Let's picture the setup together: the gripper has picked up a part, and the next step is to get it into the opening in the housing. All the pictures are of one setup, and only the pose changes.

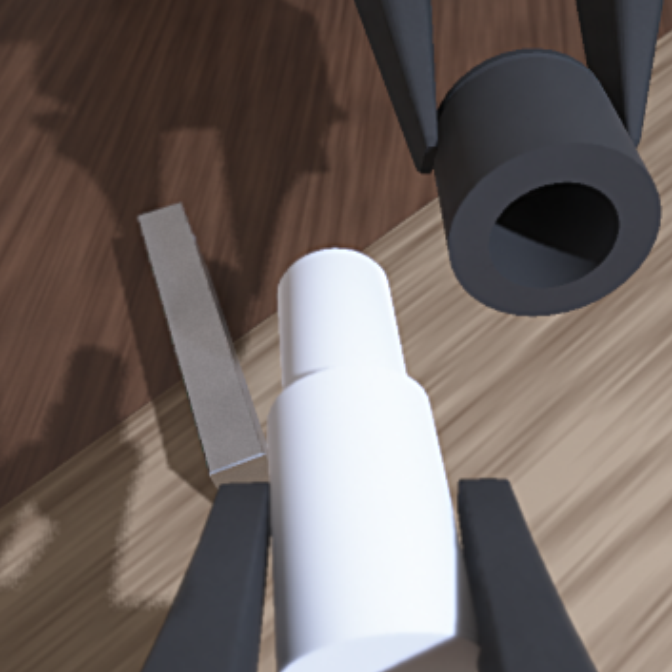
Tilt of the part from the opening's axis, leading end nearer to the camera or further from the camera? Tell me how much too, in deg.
3° nearer
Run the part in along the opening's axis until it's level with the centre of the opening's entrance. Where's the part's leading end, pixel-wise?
(332, 282)

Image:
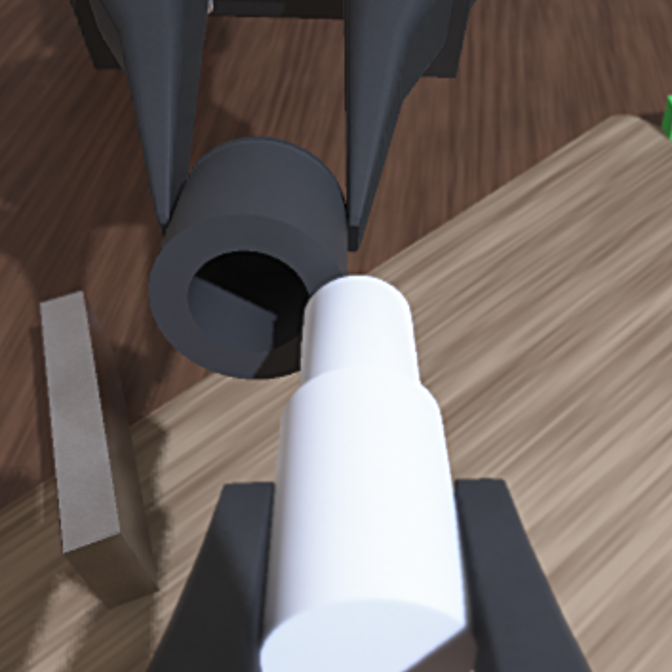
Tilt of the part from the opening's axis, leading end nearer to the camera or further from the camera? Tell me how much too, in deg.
1° nearer
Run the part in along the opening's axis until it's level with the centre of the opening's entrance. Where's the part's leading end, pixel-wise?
(356, 311)
